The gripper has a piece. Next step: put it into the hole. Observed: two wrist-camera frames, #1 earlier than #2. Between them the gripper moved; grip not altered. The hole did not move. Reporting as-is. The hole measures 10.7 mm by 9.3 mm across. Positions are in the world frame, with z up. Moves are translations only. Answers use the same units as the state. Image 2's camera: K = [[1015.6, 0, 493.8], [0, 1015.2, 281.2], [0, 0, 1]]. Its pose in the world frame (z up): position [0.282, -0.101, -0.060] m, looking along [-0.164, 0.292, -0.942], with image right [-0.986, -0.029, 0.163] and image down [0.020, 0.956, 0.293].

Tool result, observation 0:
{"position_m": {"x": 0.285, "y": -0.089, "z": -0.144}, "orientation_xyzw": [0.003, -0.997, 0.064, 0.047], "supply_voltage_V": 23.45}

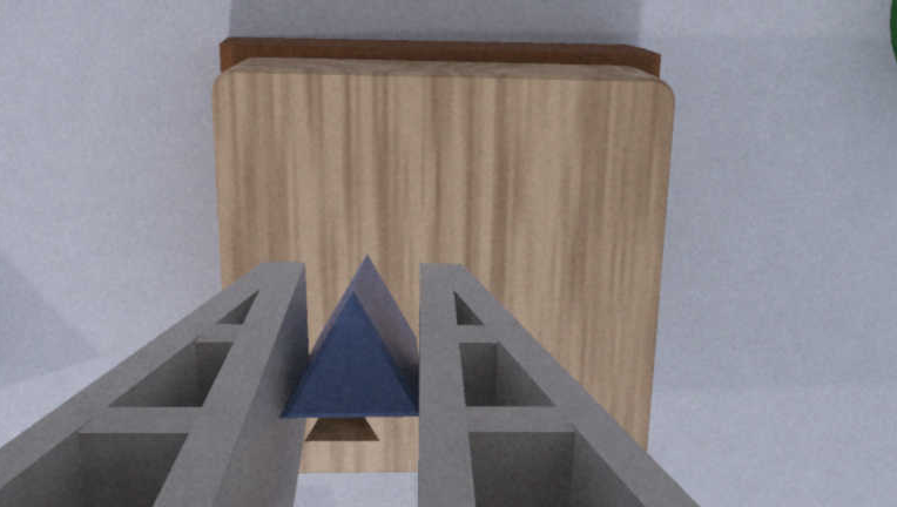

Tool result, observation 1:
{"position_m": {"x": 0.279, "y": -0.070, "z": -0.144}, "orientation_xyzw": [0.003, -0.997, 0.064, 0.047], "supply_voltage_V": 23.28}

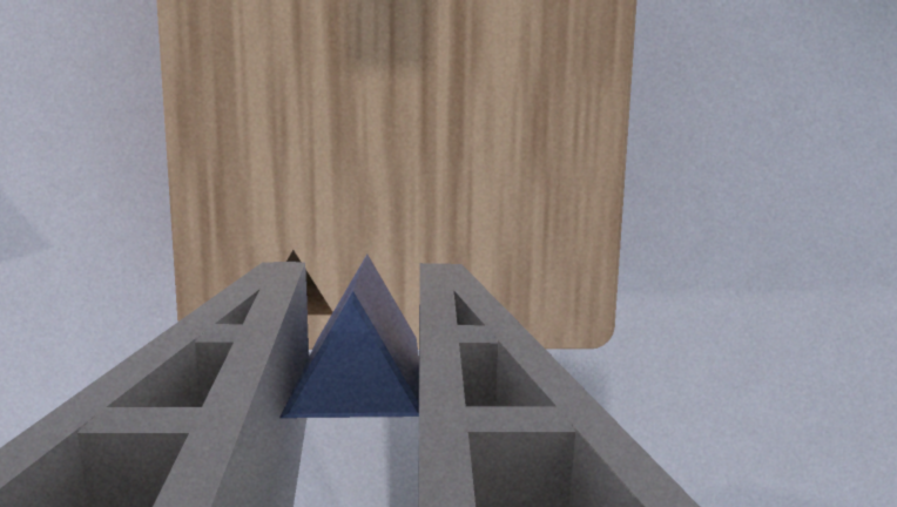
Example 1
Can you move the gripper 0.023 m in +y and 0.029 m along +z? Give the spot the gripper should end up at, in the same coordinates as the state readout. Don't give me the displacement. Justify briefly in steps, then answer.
Now at {"x": 0.279, "y": -0.070, "z": -0.144}
Move by {"x": 0.000, "y": 0.023, "z": 0.029}
x: 0.279 + 0.000 = 0.279
y: -0.070 + 0.023 = -0.047
z: -0.144 + 0.029 = -0.115
So: {"x": 0.279, "y": -0.047, "z": -0.115}

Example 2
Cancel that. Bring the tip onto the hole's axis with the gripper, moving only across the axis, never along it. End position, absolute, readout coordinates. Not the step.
{"x": 0.290, "y": -0.062, "z": -0.145}
